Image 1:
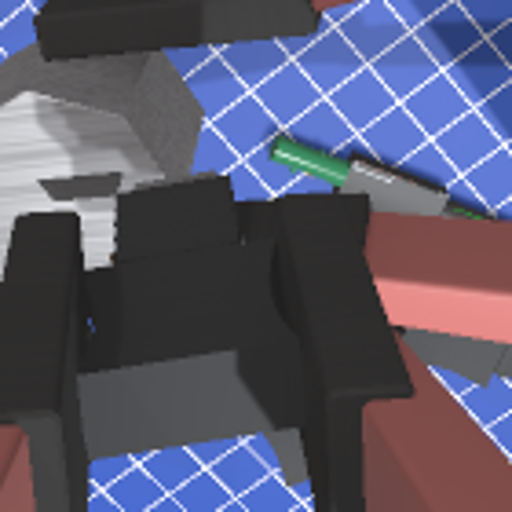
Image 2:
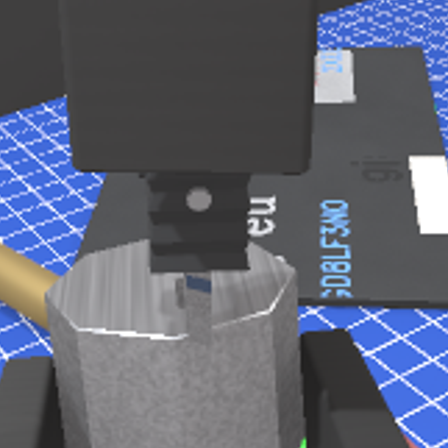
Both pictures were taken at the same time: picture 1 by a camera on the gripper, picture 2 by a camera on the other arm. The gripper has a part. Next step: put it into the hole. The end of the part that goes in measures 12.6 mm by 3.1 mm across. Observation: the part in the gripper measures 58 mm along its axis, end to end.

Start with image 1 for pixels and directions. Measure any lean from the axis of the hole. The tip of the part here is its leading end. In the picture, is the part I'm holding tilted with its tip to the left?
Yes

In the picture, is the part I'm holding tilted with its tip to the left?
Yes

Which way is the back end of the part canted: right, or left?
It's canted right.

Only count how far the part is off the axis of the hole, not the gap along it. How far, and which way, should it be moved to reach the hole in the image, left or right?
13.2 mm left

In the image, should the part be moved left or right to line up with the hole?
Left

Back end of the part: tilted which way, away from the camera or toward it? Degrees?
Toward the camera, 9°

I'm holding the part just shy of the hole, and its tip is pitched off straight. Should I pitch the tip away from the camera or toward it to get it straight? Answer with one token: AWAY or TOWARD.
TOWARD

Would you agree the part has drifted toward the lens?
Yes

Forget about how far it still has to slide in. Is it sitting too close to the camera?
Yes

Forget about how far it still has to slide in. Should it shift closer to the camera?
No
